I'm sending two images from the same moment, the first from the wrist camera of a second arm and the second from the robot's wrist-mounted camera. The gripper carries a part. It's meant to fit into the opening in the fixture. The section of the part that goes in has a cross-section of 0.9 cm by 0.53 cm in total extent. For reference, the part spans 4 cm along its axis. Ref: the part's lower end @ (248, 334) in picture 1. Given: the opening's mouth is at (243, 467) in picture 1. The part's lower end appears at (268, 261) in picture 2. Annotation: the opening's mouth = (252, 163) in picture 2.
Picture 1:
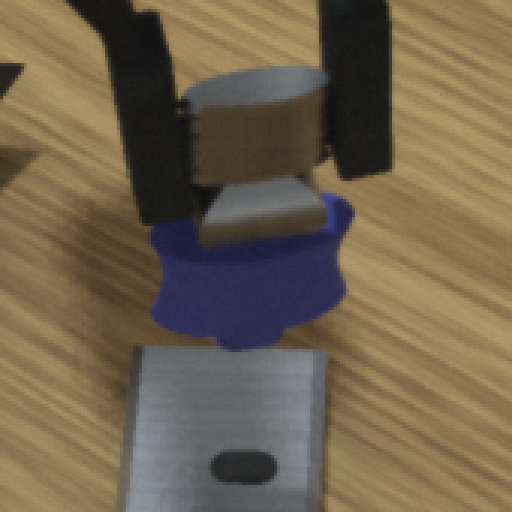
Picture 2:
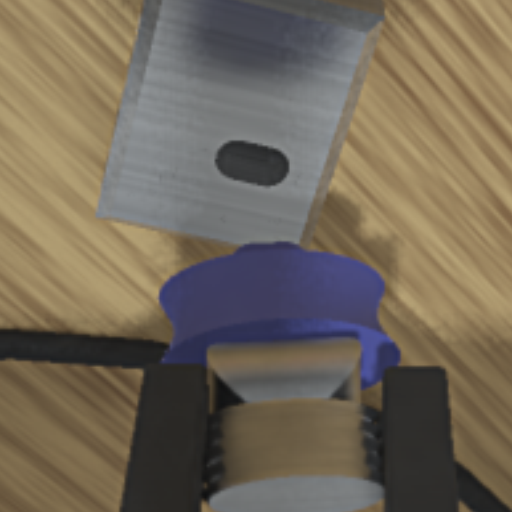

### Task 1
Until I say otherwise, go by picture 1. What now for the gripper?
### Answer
Tilt the part's rear end 3° left, pivoting on its leading end. Turn it 16° clockwise, as seen from its rear end. Move the part 1 mm left and 2 mm toward the camera. Then slide it straight in.
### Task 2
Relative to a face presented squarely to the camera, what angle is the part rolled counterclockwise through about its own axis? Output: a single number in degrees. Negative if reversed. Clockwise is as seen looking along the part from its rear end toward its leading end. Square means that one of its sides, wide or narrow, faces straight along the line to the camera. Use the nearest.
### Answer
14
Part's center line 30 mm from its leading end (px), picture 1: (255, 154)
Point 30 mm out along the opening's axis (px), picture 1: (236, 320)
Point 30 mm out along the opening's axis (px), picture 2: (254, 298)
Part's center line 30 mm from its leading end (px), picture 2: (289, 431)
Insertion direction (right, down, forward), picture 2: [-0.05, -0.60, 0.80]
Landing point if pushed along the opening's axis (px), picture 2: (265, 151)
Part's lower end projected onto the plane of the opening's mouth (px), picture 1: (253, 455)
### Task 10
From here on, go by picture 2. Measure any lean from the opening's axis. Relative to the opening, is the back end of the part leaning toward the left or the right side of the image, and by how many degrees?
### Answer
Toward the right side, 3 degrees
